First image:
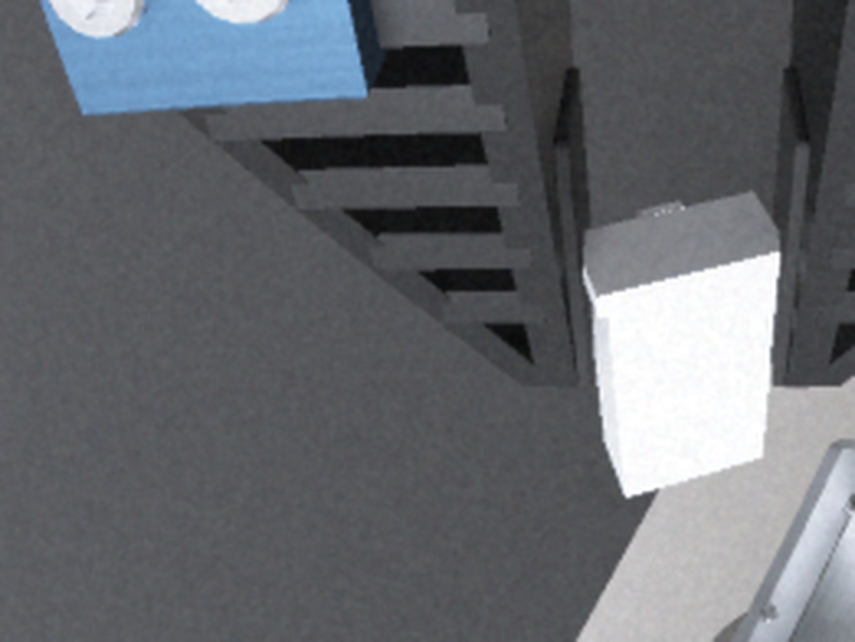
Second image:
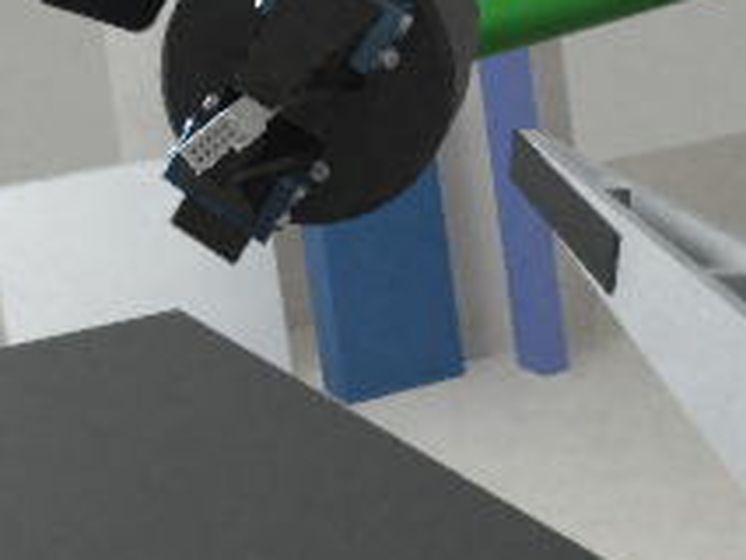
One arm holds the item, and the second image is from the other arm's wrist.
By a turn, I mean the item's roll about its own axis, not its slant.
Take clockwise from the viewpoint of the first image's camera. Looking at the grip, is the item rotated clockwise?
no
